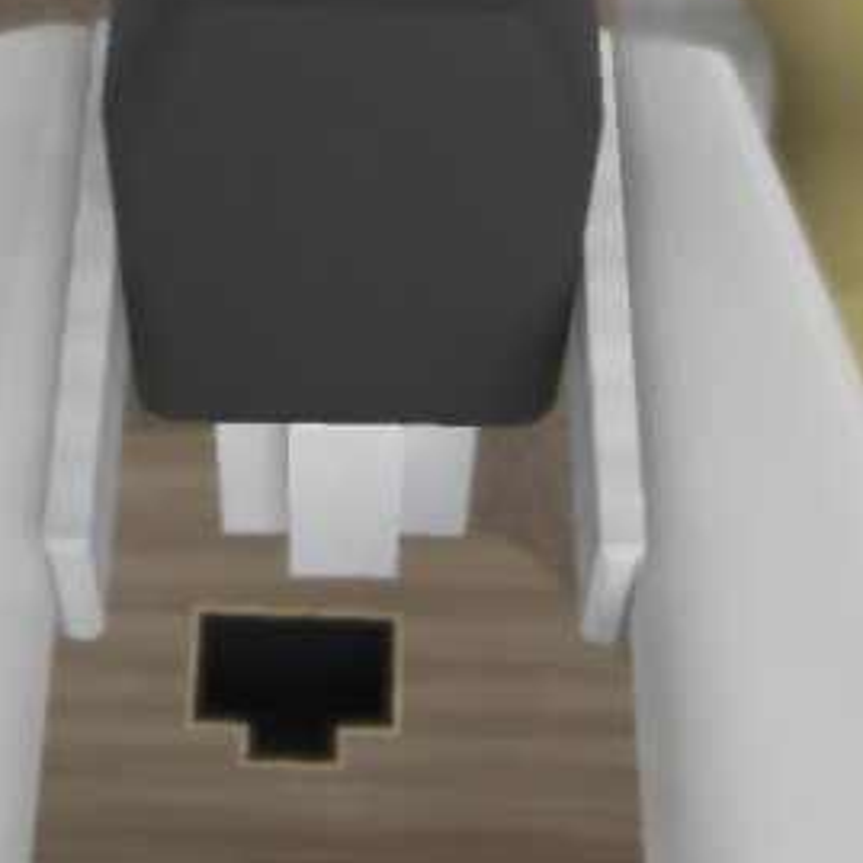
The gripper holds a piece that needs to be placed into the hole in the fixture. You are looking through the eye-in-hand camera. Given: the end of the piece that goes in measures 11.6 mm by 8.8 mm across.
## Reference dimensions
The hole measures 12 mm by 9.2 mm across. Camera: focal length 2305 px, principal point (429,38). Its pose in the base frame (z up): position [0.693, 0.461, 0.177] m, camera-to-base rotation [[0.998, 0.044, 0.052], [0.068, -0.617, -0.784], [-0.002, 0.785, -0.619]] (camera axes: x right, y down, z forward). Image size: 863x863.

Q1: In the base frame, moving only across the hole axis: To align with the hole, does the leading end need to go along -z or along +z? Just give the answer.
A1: -z
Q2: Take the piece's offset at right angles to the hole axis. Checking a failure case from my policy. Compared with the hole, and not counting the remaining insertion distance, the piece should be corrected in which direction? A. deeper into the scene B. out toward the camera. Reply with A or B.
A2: A
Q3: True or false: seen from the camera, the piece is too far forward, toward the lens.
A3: True
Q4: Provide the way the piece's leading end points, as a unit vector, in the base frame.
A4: [0.03, -1.00, 0.00]
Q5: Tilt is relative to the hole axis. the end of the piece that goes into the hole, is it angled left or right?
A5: right
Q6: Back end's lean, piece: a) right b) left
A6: b
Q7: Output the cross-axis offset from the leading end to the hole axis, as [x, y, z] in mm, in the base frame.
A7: [-1.7, 0.0, -2.4]
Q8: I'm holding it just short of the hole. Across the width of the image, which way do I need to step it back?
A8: To the left.
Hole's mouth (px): (295,669)
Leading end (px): (345,474)
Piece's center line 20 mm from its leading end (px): (350,254)
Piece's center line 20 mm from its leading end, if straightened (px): (366,253)
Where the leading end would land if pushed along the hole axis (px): (322,709)
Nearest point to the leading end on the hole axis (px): (312,429)
